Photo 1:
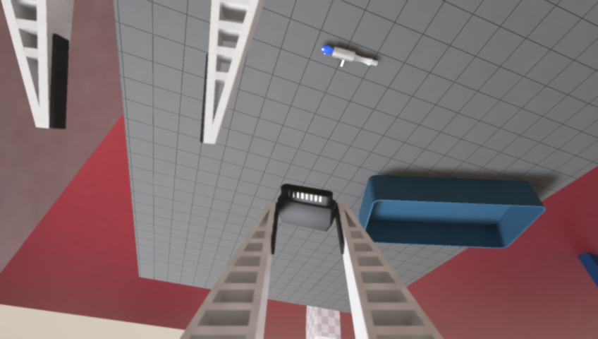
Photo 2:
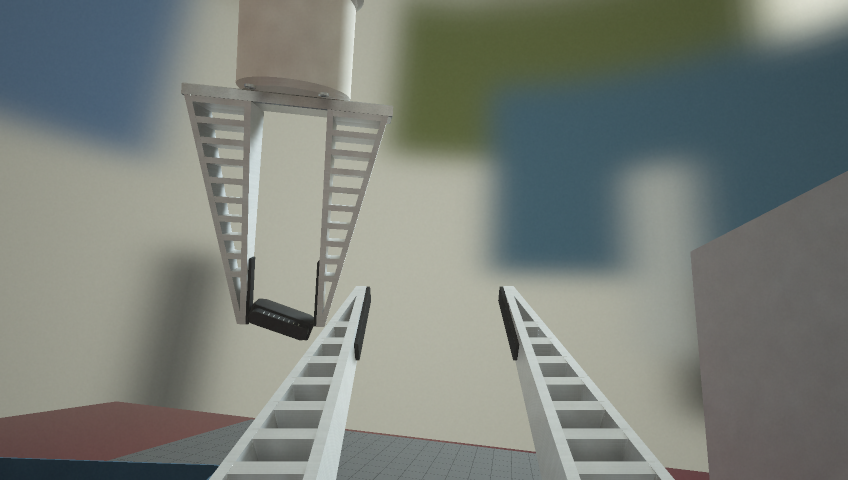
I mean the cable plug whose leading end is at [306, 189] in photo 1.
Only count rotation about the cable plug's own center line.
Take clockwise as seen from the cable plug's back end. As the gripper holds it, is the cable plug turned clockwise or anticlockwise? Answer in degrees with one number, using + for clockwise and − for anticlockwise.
-18.4
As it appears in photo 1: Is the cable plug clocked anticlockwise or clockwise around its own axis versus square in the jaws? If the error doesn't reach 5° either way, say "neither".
clockwise
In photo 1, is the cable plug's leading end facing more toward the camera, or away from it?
toward
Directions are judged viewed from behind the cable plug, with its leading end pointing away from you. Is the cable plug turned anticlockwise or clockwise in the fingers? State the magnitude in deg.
18.4° anticlockwise
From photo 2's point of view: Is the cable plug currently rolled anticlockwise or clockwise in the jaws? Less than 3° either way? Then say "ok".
clockwise
